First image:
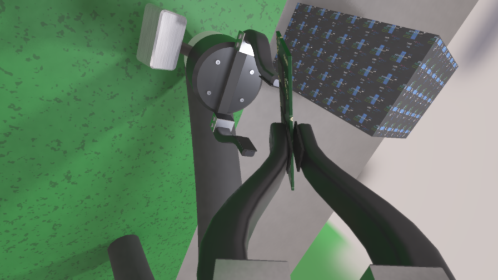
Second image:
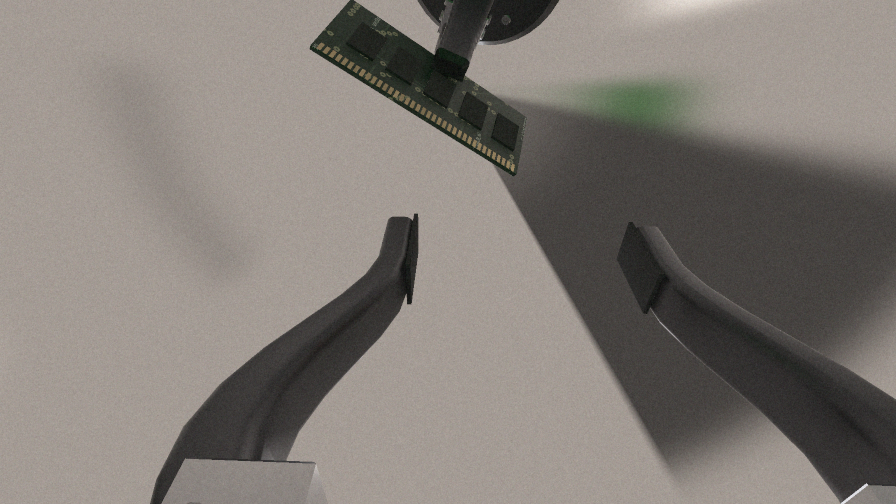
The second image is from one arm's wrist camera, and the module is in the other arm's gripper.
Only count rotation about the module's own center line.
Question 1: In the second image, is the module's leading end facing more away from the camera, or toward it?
toward
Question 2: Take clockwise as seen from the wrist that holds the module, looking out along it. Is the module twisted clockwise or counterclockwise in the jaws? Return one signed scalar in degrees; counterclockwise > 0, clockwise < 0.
9
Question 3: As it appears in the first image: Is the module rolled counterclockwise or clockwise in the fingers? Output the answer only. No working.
counterclockwise
